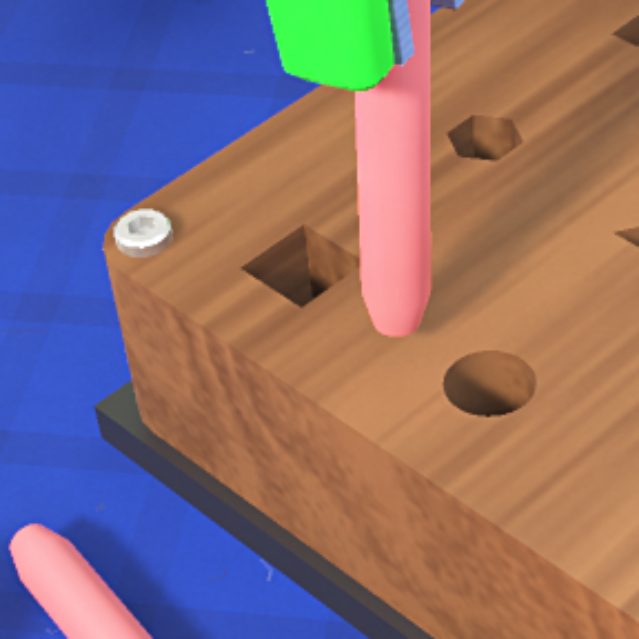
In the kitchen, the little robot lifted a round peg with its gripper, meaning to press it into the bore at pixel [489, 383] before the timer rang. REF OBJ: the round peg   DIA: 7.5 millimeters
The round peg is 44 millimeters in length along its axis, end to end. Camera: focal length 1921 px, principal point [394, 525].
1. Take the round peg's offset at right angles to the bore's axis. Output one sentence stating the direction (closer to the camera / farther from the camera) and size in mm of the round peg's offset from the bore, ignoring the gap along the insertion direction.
The round peg is 7 mm farther from the camera.
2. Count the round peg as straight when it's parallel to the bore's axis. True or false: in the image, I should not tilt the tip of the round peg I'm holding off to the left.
True
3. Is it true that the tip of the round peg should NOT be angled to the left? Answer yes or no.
yes
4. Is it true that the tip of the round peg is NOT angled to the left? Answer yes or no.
no
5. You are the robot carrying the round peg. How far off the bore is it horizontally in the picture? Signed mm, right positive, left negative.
-10 mm
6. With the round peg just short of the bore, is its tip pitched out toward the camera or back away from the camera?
Out toward the camera
